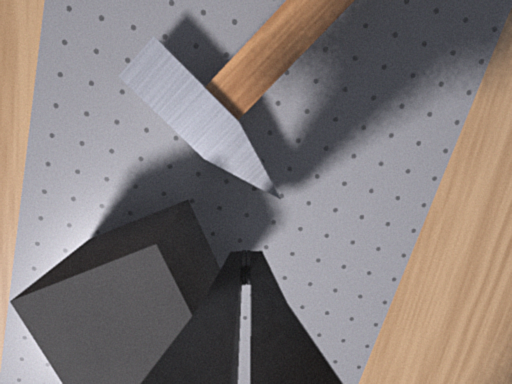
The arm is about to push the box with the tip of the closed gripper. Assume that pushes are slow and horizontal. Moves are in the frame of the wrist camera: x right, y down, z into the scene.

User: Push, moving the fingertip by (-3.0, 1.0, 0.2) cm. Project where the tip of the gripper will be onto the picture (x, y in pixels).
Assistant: (180, 280)

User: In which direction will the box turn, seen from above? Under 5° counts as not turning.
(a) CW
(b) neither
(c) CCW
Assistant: b
